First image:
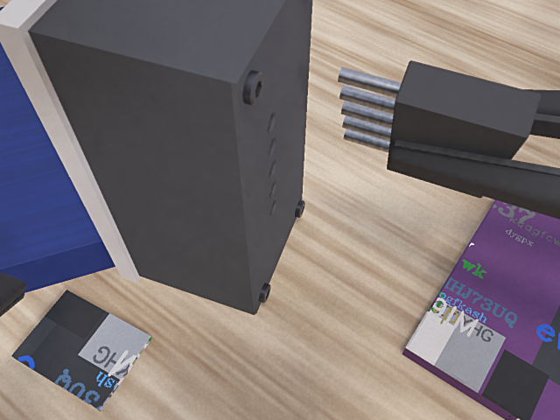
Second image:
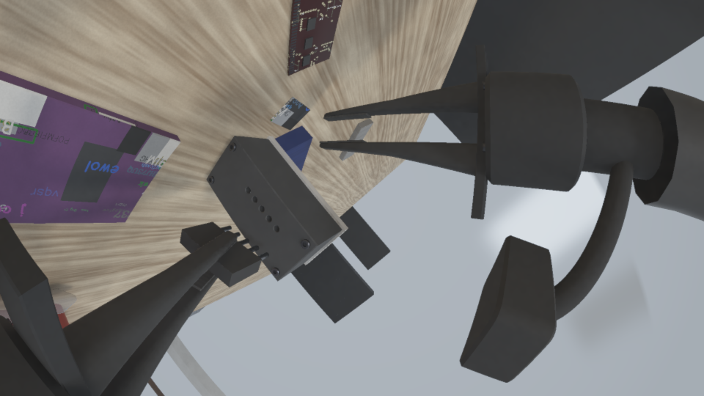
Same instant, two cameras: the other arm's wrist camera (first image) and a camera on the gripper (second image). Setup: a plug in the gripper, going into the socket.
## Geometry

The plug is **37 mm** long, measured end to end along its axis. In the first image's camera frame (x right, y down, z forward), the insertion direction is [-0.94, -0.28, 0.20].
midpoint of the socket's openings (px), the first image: (272, 169)
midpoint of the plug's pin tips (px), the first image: (343, 107)
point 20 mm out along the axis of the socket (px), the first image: (353, 192)
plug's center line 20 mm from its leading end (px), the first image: (427, 132)
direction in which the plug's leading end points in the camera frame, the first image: [-0.92, -0.32, 0.22]
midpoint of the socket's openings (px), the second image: (261, 209)
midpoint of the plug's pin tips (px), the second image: (247, 240)
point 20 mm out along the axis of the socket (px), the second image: (240, 214)
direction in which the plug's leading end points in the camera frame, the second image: [0.29, -0.10, 0.95]
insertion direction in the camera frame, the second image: [0.33, -0.13, 0.94]
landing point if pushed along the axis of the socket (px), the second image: (259, 236)
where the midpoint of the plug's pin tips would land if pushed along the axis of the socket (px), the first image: (293, 95)
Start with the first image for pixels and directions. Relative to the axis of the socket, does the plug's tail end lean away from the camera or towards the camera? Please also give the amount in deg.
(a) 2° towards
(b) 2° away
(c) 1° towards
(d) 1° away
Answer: a
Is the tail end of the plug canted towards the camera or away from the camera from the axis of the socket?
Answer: towards
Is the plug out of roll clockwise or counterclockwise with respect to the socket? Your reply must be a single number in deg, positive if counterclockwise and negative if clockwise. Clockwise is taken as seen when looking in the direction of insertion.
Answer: 22
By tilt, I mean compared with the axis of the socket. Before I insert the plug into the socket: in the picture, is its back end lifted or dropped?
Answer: Dropped
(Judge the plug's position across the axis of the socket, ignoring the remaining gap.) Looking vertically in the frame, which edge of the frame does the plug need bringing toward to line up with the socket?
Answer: The bottom edge
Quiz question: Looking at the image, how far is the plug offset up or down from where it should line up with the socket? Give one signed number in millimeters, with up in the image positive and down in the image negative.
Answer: +18.3 mm
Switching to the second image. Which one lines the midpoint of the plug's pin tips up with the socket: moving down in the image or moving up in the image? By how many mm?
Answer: 16.0 mm up
